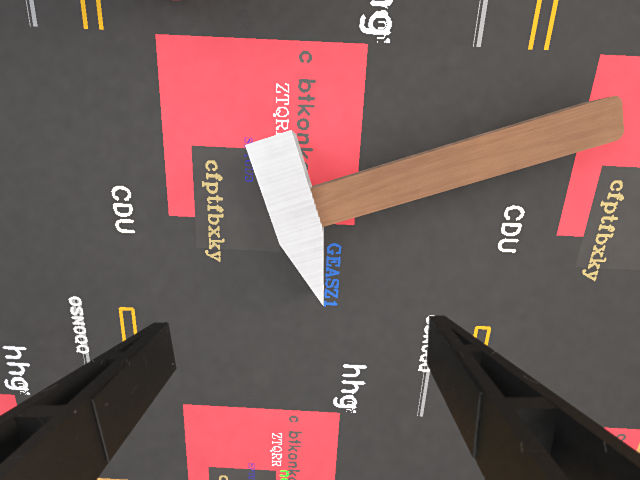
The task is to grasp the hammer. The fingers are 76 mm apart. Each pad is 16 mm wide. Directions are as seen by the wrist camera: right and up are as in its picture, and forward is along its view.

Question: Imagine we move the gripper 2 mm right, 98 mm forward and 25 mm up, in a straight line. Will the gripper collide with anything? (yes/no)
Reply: no
